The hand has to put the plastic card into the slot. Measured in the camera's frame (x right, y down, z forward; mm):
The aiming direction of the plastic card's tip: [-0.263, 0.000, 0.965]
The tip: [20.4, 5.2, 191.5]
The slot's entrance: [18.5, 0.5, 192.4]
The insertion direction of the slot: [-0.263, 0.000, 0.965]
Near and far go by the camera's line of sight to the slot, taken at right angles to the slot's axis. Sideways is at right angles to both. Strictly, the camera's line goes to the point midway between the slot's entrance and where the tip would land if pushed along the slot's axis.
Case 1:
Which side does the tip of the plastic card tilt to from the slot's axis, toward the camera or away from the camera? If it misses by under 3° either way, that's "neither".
neither
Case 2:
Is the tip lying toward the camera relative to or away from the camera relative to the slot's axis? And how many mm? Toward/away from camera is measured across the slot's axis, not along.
1.8 mm away
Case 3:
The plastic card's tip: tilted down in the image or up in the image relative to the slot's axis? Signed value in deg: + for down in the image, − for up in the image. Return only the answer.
0
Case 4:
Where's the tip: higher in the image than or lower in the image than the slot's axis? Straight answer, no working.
lower
